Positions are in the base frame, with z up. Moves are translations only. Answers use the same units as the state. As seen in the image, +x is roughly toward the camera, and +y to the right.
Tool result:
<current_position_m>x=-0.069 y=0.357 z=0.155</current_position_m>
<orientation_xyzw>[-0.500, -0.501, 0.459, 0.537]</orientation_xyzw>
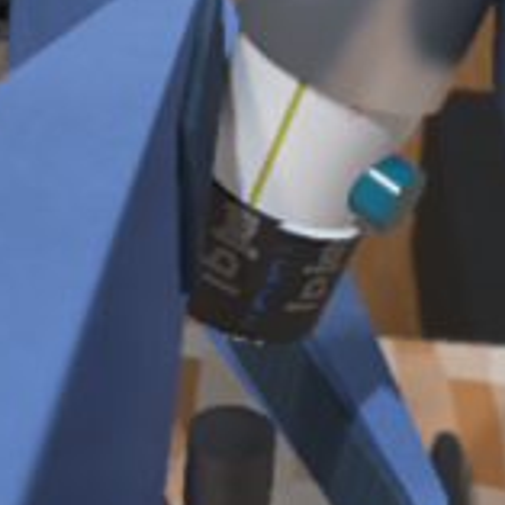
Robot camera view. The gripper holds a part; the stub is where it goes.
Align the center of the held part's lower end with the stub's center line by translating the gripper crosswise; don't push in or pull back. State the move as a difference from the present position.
x=0.004 y=0.001 z=0.000
